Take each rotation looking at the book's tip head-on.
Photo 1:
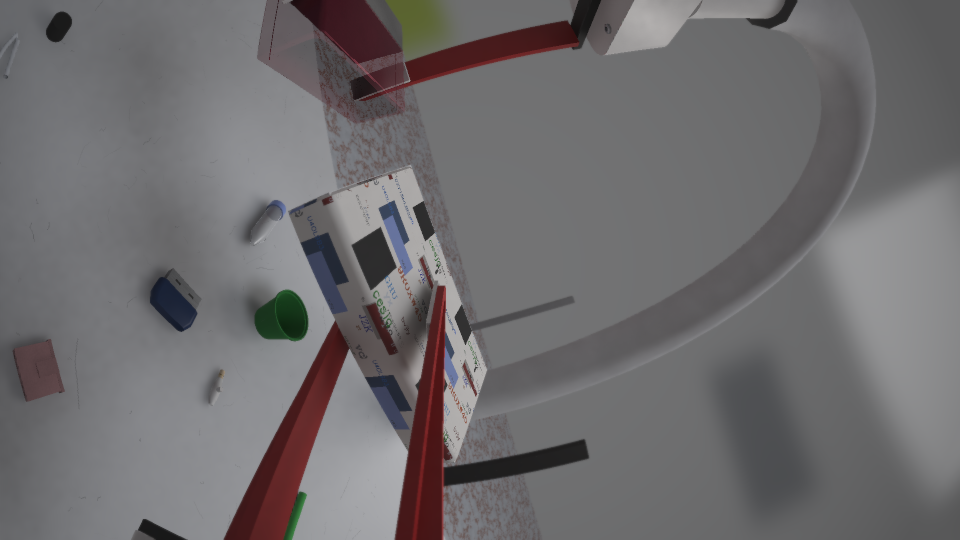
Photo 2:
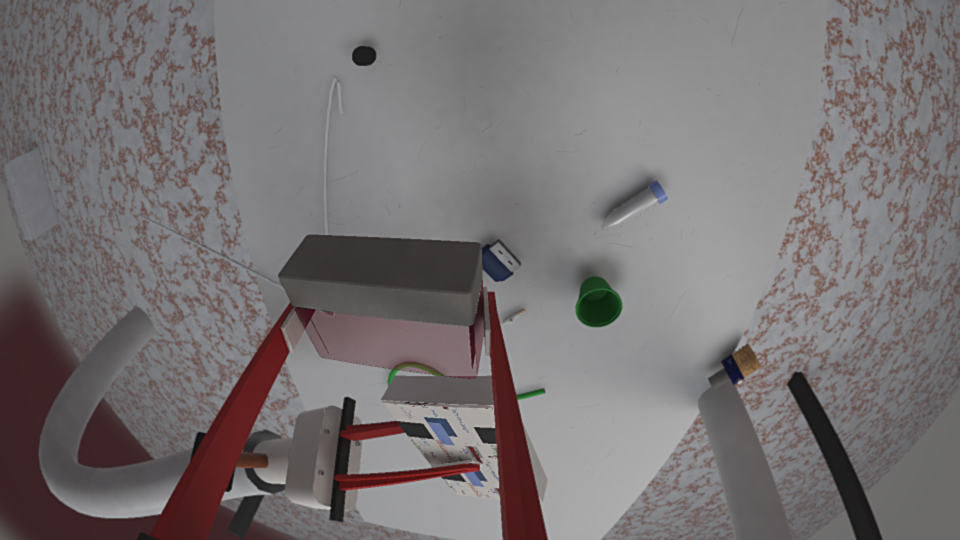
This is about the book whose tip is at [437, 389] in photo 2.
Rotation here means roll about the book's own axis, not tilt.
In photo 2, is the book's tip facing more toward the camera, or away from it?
toward
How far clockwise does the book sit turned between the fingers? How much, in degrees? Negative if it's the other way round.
13
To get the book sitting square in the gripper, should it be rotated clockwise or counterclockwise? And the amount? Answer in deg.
13° counterclockwise
